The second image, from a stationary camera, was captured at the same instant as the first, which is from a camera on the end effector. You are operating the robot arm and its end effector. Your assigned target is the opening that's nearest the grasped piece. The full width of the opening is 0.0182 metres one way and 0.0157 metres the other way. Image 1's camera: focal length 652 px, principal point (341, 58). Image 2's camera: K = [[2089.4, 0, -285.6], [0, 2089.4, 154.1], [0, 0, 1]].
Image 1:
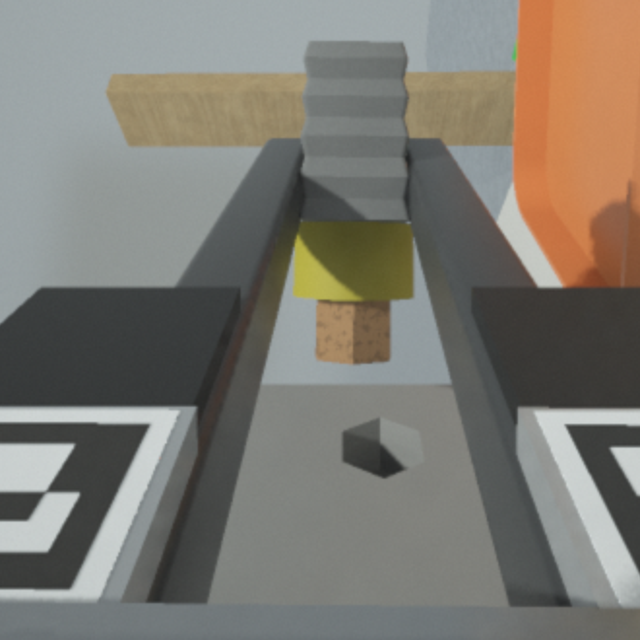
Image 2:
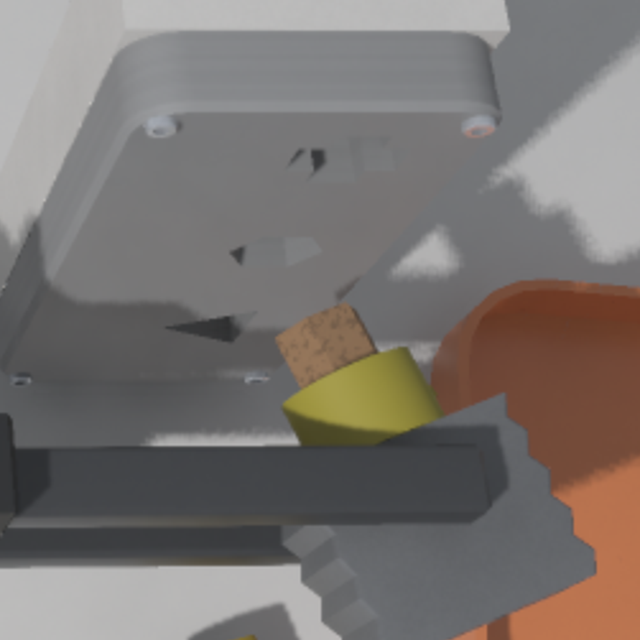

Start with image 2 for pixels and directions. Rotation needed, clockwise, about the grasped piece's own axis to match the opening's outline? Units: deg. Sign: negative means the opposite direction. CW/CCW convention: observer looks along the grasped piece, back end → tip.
0

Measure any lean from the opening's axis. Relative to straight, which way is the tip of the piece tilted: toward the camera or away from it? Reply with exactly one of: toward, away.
toward

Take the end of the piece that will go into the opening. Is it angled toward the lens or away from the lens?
Toward the lens

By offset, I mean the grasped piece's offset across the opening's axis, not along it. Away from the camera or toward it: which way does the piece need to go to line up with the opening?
away

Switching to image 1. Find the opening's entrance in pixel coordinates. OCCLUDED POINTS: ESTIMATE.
(382, 445)

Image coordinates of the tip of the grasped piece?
(353, 358)

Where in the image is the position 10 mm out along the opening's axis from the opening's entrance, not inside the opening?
(381, 397)

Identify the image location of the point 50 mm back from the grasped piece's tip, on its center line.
(355, 114)

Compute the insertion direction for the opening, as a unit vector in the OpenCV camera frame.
[0.01, 1.00, 0.08]

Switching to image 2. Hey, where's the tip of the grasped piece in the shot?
(314, 321)

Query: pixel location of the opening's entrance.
(276, 251)

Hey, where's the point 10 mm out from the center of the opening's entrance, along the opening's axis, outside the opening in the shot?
(282, 301)

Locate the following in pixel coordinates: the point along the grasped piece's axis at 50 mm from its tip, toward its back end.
(447, 571)

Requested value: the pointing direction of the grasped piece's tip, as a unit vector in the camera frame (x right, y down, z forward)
[-0.37, -0.86, 0.35]

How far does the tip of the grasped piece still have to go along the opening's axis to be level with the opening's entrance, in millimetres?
16.2 mm

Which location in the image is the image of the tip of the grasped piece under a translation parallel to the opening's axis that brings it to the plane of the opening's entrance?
(302, 240)

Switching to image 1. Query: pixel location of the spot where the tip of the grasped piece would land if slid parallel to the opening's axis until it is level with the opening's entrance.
(353, 434)
